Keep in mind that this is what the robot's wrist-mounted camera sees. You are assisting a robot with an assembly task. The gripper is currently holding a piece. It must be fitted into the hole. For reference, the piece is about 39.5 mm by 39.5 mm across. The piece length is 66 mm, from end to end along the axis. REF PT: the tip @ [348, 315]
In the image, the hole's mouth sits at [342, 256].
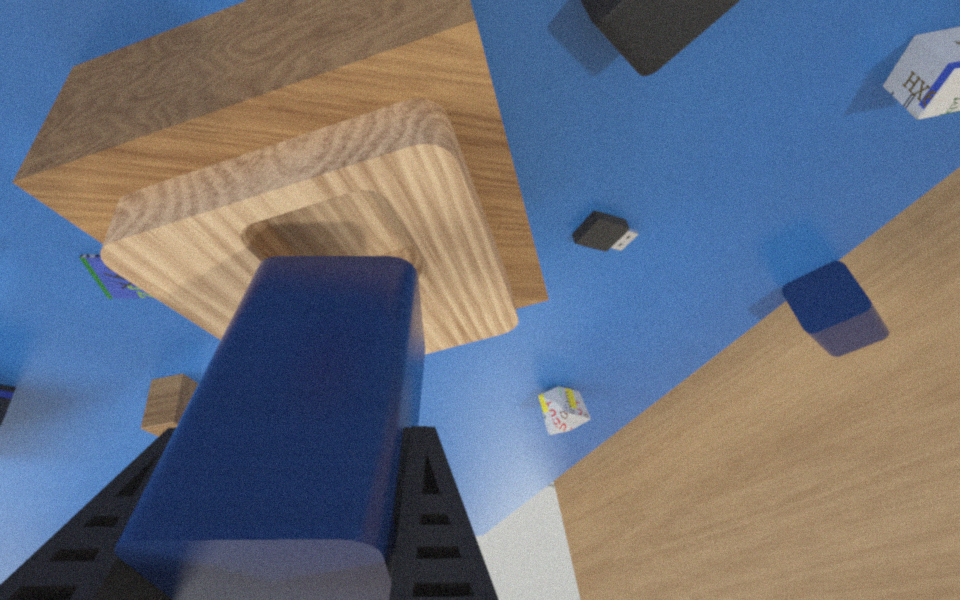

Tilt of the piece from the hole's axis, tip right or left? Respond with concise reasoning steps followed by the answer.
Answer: Tip at [348, 315]
50 mm back along its center line: [300, 495]
If it were straight, that would be at [349, 512]
The difference has a component of 47.7 px left
At about 5.18 px/mm, that's 47.7 / 5.18 = 9.2 mm
Its tail end leans asin(9.2 / 50) = 11° that way, so its tip points right
Answer: right

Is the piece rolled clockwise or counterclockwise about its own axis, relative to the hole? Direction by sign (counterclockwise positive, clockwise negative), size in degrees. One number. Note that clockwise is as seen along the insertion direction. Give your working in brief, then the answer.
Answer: Across its tip, its midline runs from [273, 315] to [422, 315]
Matched to the hole, that would run from [282, 329] to [417, 299]
So it's rolled about 16° clockwise
Answer: -16

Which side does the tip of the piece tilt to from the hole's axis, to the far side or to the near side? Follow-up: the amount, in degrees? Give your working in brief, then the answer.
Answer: If it were straight, the piece would be seen about 57° from end-on
It's seen about 46° from end-on
Its tail end leans 57 - 46 = 11° to the near side, so its tip points to the far side
Answer: far side, 11°

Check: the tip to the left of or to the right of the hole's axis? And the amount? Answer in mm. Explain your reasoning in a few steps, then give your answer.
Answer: Tip at [348, 315], hole at [342, 256]
Gap along the axis ≈ 19.8 mm
Pushed straight in, it lands at [347, 257]
Its miss has a component of 5.3 px right
Scale that way ≈ 3.6 px/mm
Offset = 5.3 / 3.6 = 1.5 mm
Answer: right, 1.5 mm
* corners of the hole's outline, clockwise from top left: [233, 232], [378, 187], [431, 275], [315, 308]
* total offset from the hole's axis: 1.7 mm
